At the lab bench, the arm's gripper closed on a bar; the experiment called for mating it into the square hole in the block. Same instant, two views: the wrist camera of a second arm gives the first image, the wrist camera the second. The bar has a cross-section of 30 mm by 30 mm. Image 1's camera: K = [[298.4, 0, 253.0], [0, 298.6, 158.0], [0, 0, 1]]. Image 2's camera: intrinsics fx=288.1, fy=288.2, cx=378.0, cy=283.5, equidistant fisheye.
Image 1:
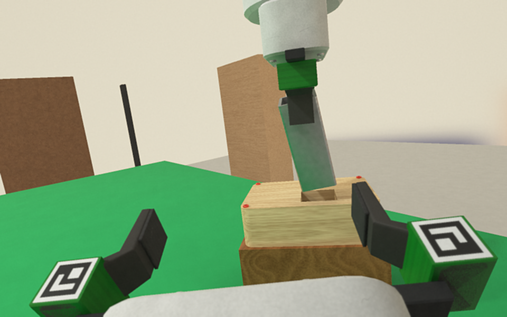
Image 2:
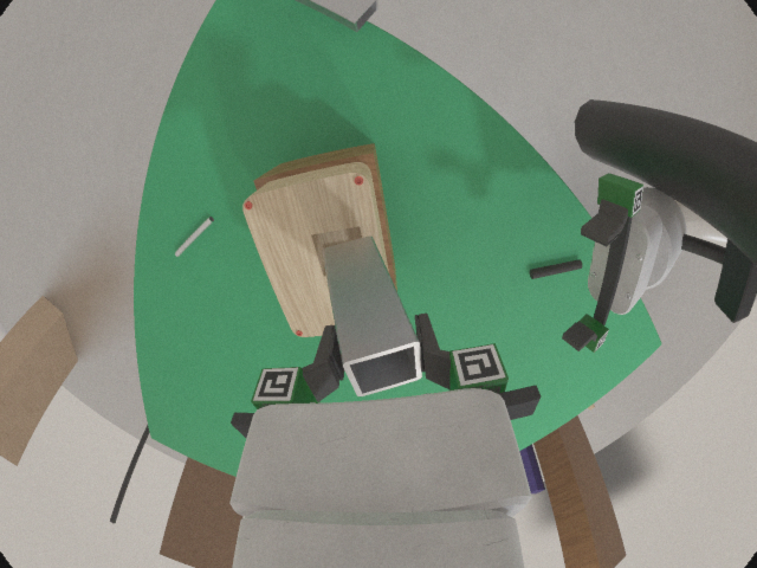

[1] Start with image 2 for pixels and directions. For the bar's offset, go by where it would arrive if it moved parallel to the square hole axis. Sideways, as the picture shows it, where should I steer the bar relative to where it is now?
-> Further left
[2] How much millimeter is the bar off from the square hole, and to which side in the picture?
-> 8.4 mm to the right
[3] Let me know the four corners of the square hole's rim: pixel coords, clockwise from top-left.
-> (311, 235), (359, 226), (368, 269), (323, 276)
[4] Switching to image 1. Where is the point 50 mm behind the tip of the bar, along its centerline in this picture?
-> (304, 128)
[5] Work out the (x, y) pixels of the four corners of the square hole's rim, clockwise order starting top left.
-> (301, 191), (334, 189), (337, 200), (300, 202)
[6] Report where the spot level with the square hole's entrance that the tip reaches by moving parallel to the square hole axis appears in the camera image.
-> (319, 198)
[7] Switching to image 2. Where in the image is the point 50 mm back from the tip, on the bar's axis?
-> (371, 324)
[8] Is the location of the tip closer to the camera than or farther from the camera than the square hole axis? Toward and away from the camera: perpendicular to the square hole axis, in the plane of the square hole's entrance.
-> Closer
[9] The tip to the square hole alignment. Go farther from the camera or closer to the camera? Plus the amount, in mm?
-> Farther, 4.2 mm
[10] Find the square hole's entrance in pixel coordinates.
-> (340, 252)
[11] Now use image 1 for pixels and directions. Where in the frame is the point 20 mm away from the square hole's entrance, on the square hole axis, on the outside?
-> (316, 174)
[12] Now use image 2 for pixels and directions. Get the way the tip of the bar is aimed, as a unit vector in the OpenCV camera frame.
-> [-0.24, -0.63, 0.74]
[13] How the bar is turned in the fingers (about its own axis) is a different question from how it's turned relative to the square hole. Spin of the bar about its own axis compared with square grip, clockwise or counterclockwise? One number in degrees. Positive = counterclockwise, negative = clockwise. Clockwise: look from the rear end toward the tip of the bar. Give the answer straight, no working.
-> -1.0
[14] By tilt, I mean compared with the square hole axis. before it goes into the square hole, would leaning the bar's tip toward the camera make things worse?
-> yes
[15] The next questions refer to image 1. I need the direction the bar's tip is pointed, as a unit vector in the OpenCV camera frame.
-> [0.29, 0.89, 0.36]
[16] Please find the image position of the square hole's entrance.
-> (318, 195)
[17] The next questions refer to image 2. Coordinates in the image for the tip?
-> (352, 262)
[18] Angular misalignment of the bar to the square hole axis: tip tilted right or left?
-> Left
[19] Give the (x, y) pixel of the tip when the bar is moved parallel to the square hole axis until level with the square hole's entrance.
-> (354, 249)
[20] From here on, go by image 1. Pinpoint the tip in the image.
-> (317, 180)
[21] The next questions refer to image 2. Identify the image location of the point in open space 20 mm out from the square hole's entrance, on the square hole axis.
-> (336, 268)
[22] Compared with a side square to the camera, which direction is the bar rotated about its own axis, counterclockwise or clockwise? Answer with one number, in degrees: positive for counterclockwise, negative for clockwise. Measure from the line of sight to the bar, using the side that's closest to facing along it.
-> -1.6
